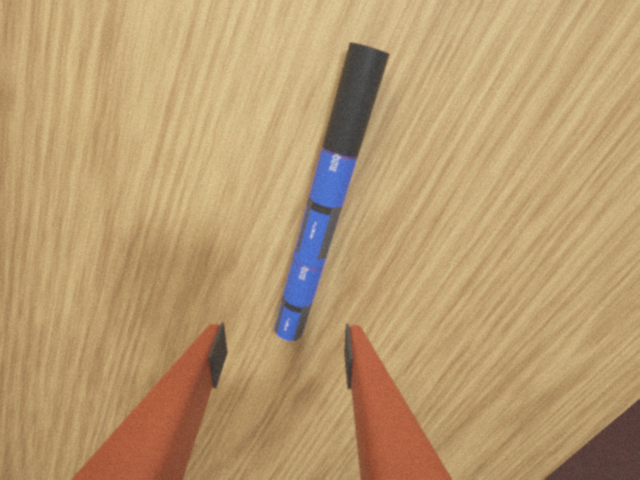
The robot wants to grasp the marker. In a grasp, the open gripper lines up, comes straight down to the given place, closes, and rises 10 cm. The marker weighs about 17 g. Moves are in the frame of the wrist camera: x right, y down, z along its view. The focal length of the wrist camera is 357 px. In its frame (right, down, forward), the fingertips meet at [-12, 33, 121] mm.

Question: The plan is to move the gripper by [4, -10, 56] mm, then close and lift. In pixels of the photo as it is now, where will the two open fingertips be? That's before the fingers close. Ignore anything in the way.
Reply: [265, 287] and [345, 288]

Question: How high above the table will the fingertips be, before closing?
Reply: 13 mm

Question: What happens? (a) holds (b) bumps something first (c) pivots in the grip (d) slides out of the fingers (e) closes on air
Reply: d
